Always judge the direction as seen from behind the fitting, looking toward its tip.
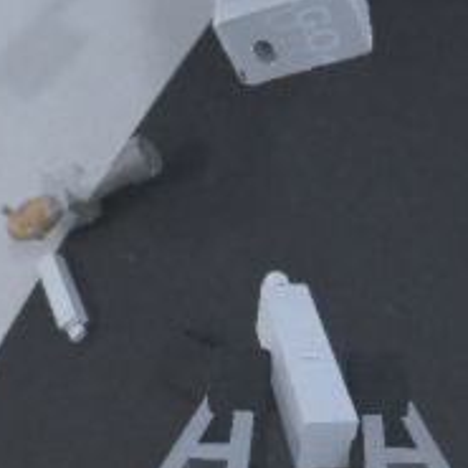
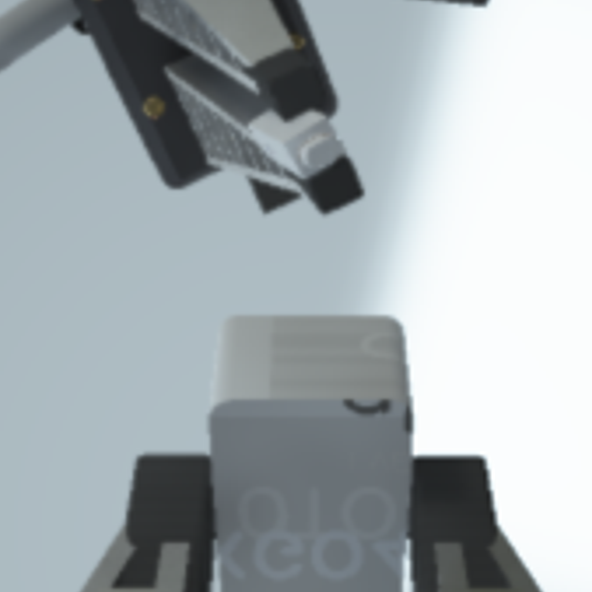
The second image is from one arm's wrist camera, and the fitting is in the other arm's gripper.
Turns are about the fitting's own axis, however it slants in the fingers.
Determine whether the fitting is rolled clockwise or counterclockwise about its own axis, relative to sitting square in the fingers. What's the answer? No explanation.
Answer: clockwise
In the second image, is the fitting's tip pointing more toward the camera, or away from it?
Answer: toward
